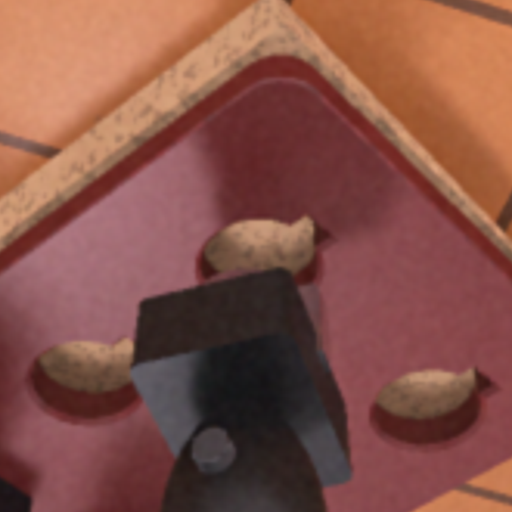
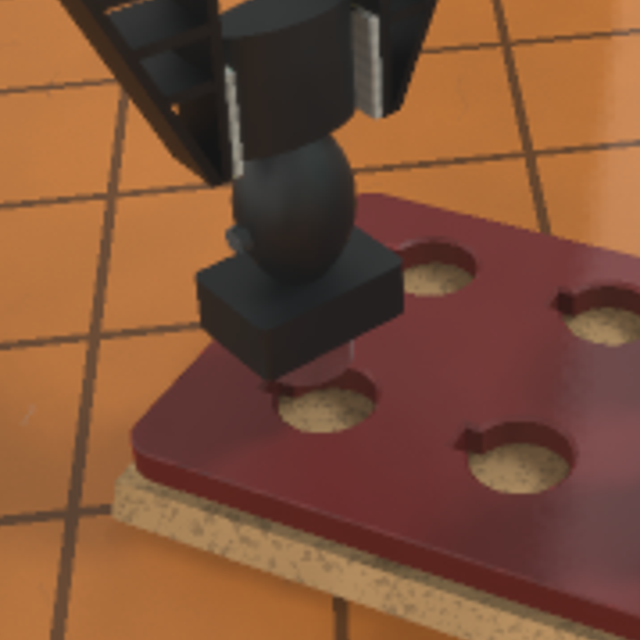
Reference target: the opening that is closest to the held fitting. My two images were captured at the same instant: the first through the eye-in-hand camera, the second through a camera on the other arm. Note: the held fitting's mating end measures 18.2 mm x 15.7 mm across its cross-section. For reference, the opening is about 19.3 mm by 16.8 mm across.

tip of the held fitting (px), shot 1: (246, 310)
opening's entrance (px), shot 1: (259, 269)
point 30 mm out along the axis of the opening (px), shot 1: (260, 456)
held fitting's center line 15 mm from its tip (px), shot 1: (245, 408)
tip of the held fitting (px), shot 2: (306, 356)
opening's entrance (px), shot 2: (326, 395)
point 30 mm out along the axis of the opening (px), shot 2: (312, 247)
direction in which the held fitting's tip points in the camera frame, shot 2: [-0.01, 0.82, 0.57]
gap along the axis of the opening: 10.8 mm
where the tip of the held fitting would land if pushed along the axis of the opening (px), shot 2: (311, 407)
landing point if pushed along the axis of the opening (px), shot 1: (246, 252)
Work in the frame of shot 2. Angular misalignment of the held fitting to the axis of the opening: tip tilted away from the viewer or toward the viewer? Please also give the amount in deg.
0°
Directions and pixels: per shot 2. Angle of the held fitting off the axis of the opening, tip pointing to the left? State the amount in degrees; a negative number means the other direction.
1
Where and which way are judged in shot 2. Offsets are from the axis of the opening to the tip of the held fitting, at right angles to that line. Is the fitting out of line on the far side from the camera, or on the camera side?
On the camera side, 2.6 mm.
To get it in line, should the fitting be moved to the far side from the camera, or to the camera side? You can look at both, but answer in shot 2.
To the far side from the camera, 2.6 mm.
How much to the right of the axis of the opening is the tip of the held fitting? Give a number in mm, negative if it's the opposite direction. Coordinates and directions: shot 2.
-2.7
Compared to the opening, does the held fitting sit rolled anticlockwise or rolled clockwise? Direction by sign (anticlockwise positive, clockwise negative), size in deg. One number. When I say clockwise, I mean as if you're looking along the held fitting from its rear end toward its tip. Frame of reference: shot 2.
-24
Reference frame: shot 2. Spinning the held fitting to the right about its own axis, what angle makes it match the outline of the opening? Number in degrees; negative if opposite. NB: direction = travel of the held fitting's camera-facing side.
24
